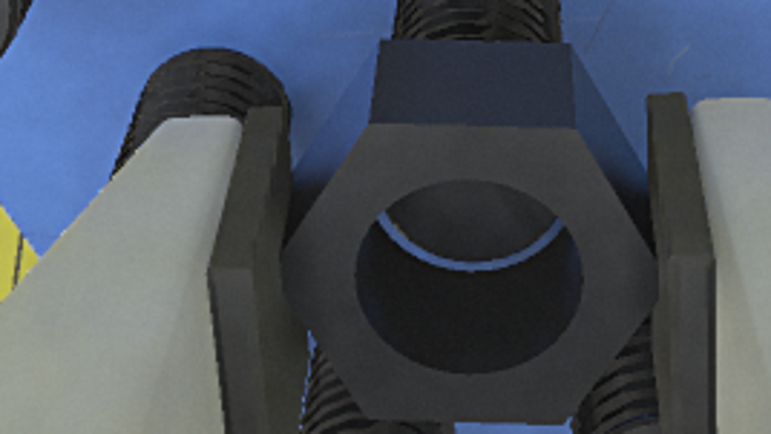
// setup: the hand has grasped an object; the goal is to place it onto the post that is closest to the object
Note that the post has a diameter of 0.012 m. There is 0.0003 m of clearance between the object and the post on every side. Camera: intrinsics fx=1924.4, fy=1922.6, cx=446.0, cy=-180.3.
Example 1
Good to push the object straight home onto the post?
Yes. It's lined up and straight, so push it straight on.
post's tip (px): (471, 184)
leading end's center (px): (471, 181)
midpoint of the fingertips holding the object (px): (473, 227)
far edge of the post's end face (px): (468, 265)
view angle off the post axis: 31 deg
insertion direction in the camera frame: [0.03, -0.35, 0.94]
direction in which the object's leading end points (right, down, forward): [0.03, -0.35, 0.94]

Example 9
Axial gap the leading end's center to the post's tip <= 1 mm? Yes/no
yes
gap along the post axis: 0.2 mm
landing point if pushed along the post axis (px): (471, 179)
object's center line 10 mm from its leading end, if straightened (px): (468, 277)
